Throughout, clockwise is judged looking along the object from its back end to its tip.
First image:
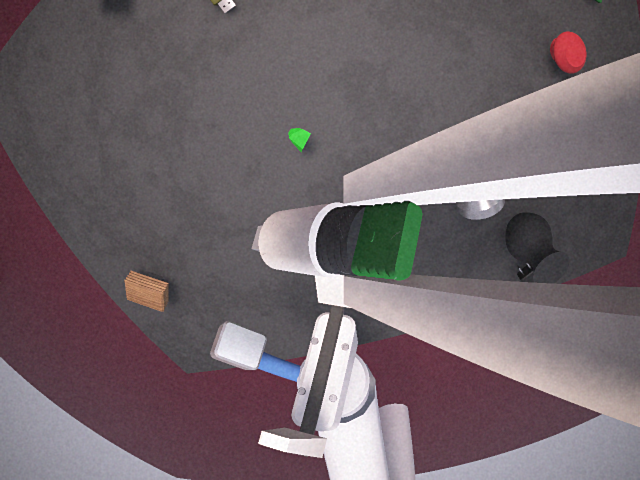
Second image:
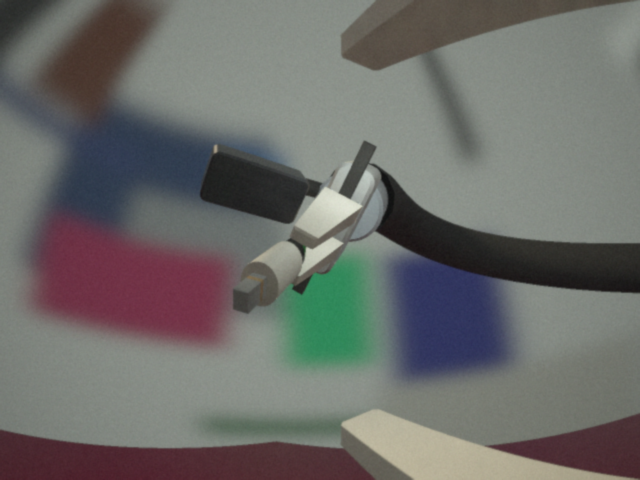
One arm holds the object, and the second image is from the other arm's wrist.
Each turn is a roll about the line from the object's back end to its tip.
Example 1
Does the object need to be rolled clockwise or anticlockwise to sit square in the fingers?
anticlockwise
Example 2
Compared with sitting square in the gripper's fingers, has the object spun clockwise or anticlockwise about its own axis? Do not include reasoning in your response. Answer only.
clockwise
